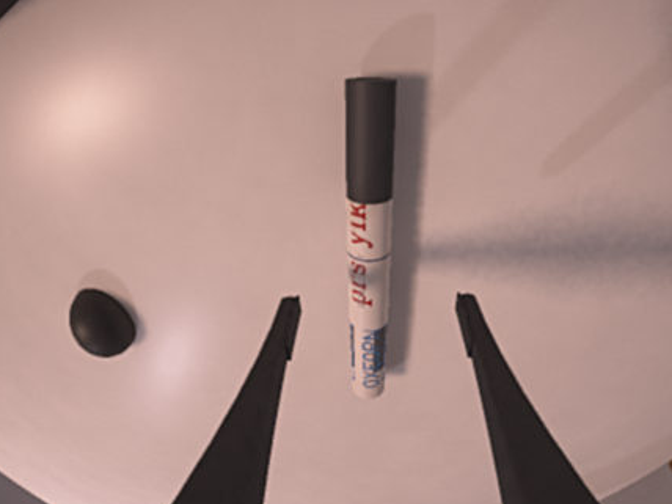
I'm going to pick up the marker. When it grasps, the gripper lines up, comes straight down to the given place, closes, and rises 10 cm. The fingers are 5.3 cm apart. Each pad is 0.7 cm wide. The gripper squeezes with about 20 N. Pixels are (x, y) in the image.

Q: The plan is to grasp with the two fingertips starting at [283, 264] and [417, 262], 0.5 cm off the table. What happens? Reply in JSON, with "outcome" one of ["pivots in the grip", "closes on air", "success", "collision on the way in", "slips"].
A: {"outcome": "success"}
